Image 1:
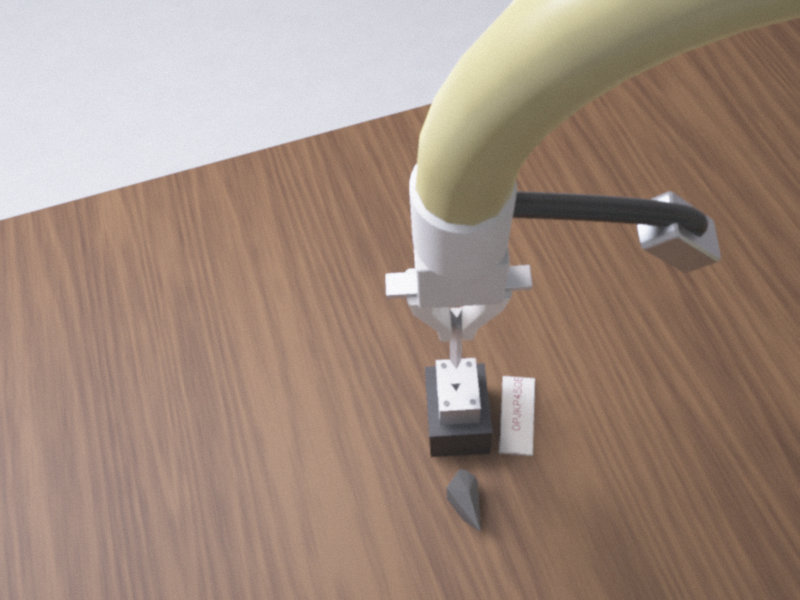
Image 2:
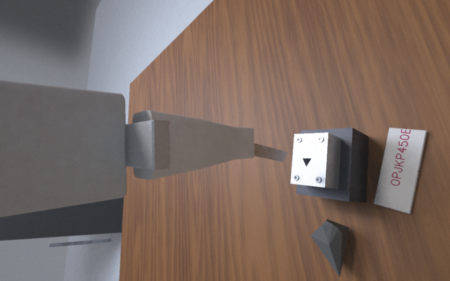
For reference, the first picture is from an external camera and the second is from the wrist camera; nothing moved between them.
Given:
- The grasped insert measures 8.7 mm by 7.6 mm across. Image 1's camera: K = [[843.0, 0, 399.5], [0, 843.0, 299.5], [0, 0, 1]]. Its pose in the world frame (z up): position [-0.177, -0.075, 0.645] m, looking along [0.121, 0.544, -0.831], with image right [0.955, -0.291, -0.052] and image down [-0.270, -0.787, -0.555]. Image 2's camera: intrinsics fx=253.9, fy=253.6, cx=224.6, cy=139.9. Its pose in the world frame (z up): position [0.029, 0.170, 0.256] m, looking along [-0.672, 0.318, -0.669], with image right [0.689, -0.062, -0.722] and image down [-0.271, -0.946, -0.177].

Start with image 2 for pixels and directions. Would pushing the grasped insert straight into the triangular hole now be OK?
Yes. It's lined up and straight, so push it straight in.
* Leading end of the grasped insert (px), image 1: [456, 363]
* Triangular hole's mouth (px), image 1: [455, 386]
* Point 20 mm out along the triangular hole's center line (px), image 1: [455, 373]
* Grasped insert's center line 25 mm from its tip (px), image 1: [456, 346]
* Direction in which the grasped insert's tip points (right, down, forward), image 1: [0.05, 0.55, 0.83]
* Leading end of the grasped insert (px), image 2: [283, 155]
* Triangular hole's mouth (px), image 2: [306, 161]
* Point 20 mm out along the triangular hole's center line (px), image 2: [294, 158]
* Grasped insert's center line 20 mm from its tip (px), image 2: [267, 151]
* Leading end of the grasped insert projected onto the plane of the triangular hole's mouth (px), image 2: [306, 161]
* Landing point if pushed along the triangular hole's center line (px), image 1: [455, 386]
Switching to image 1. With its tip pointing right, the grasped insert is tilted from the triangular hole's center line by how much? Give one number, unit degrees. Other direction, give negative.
0
